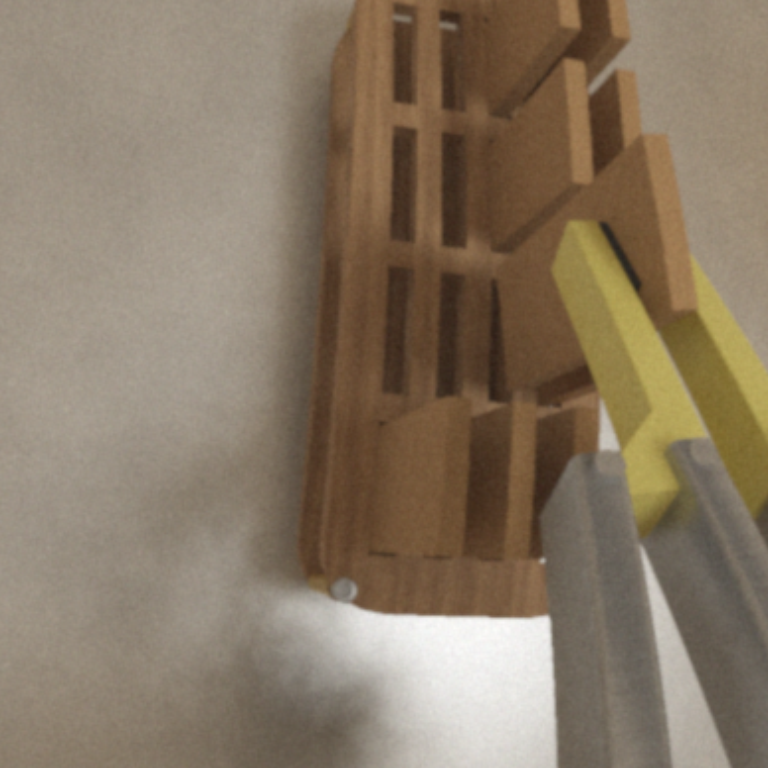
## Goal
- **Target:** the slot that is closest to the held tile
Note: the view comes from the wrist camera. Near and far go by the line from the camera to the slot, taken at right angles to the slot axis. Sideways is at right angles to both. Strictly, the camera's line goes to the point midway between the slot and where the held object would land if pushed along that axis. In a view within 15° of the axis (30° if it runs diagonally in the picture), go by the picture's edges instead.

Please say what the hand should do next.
Swing the held tile's tail end 2° further from the camera, pivoting on its tip. Twist it 7° clockwise, as seen from its tail end. Shift the held tile 1 mm toward the bottom of the picture and 1 mm further from the camera. Then push it straight in.
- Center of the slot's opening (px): (502, 340)
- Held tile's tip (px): (512, 328)
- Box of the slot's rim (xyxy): [487, 277, 515, 404]
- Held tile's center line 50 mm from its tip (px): (600, 268)
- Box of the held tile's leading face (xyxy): [495, 267, 527, 391]
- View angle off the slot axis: 25°
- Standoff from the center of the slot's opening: 11 mm
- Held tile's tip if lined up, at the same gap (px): (518, 331)
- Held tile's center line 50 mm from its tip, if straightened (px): (610, 269)
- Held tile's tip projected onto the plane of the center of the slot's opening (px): (495, 337)
